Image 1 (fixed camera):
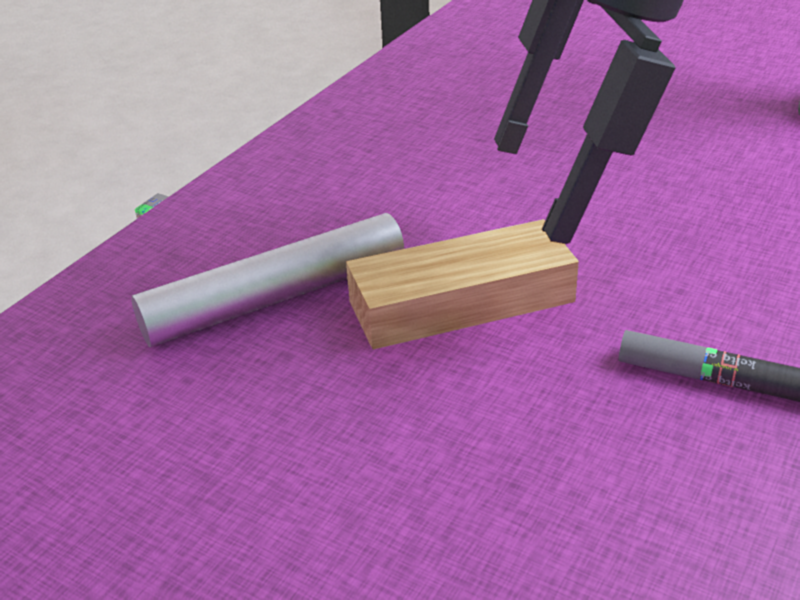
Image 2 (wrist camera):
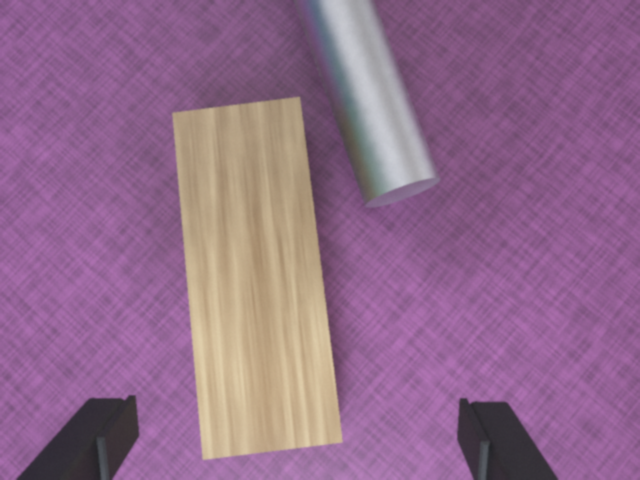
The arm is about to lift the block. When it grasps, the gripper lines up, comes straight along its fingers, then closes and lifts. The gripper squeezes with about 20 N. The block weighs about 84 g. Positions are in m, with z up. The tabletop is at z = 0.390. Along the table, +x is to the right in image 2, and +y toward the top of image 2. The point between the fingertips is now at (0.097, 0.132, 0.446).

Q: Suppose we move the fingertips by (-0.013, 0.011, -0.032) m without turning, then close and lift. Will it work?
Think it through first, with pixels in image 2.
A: Open fingertips: (139, 359) and (392, 361)
Their height above the table: 0.023 m
Way in: clear.
The fingers overlap it by 0.006 m from their tips.
Width at the pads: 0.046 m
Once gripped, the pads press on it about 5° from head-on.
Weight: about 84 g
Center of mass: (259, 272)
The pads can hold that.
Answer: Yes

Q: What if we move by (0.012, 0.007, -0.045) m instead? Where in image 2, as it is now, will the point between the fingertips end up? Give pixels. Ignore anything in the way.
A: (340, 367)

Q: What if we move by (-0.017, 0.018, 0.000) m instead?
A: (233, 346)

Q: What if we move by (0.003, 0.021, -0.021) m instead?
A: (312, 331)
